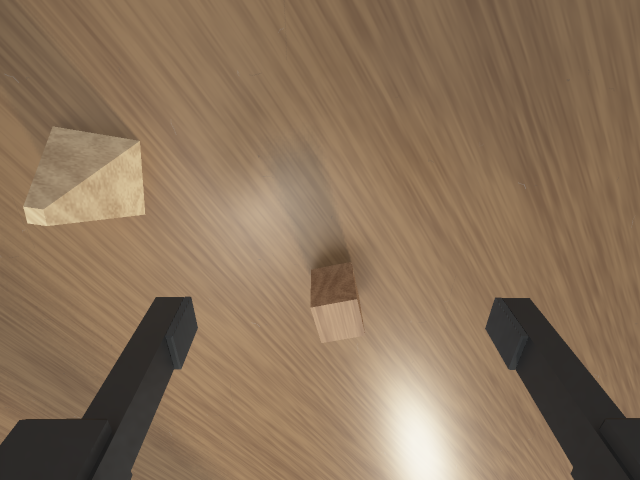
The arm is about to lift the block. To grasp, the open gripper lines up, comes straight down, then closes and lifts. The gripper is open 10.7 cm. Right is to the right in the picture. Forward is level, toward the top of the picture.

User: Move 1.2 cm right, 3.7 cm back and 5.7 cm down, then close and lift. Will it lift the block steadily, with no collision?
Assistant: Yes

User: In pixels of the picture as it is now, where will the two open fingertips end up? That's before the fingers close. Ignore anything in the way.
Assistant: [258, 293] and [452, 294]

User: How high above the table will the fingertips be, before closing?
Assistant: 0.7 cm

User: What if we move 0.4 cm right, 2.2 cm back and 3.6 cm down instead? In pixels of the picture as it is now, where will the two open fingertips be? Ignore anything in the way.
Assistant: [233, 296] and [456, 297]

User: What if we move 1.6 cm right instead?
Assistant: [239, 312] and [533, 312]

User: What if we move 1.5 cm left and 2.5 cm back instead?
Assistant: [167, 361] and [436, 361]
